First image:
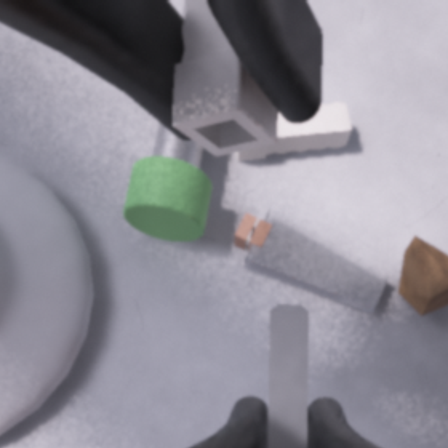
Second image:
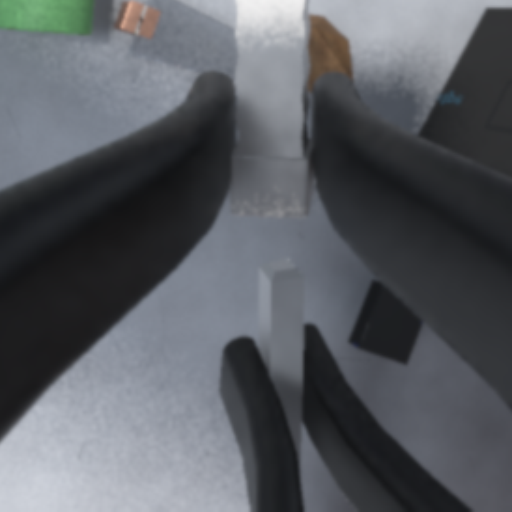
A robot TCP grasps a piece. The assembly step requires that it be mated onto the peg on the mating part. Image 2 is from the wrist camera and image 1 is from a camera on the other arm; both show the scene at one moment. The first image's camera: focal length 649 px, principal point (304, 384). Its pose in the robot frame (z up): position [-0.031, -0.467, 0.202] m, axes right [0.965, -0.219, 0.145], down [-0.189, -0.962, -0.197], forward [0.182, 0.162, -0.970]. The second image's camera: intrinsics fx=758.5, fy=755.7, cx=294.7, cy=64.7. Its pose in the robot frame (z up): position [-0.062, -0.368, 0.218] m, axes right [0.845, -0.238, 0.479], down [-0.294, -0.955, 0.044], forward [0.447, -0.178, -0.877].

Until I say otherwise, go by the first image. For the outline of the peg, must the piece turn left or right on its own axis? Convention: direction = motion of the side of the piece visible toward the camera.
Right
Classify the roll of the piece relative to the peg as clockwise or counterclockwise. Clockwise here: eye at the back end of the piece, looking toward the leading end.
Clockwise
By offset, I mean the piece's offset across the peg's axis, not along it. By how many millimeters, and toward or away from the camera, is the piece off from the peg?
21.8 mm toward the camera.
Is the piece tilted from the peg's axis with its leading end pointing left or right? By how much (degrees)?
0°
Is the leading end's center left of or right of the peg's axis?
Left
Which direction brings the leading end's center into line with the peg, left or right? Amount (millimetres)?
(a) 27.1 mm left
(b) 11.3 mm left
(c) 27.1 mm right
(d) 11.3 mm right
d
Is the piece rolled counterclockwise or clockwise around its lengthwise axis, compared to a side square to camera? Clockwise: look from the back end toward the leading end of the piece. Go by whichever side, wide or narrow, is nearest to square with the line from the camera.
Clockwise
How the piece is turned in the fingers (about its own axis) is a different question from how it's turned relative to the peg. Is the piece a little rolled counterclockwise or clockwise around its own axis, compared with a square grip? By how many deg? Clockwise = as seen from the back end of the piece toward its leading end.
7° clockwise
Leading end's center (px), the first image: (226, 134)
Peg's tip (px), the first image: (289, 306)
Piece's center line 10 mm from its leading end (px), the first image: (228, 74)
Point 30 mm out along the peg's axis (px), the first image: (291, 151)
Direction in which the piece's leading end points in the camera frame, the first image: [-0.02, 1.00, -0.09]
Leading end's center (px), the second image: (273, 203)
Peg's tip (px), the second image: (281, 264)
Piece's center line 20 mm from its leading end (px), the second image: (273, 84)
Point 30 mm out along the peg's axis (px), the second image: (283, 121)
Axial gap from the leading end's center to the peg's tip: 23.0 mm
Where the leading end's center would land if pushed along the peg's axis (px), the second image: (271, 331)
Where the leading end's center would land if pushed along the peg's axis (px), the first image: (223, 279)
